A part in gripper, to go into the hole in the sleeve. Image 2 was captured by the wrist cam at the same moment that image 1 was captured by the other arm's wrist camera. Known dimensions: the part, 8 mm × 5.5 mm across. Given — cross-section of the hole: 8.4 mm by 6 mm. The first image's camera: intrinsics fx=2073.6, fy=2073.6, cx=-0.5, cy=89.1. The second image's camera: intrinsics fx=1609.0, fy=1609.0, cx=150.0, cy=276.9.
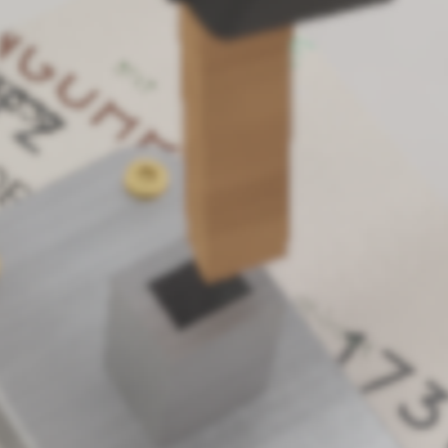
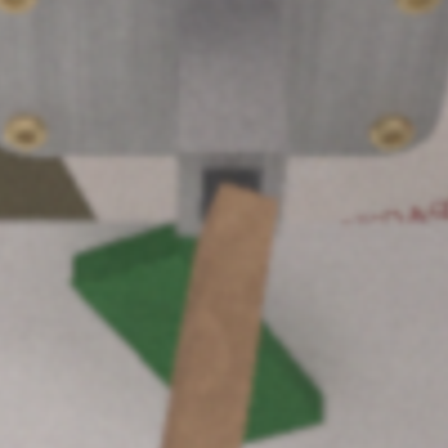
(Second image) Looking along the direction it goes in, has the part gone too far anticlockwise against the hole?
No
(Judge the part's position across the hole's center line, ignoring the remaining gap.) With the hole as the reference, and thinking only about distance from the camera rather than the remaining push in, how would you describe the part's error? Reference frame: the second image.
Closer to the camera than the target
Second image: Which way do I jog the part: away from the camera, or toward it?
away
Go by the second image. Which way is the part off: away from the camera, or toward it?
toward
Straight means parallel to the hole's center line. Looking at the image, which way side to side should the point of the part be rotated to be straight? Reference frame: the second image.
Left
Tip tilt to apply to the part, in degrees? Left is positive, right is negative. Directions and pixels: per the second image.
+9°
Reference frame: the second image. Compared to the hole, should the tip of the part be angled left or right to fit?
Left.
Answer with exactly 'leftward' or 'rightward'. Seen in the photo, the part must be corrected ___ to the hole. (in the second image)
leftward
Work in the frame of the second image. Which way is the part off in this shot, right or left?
It's off to the right.
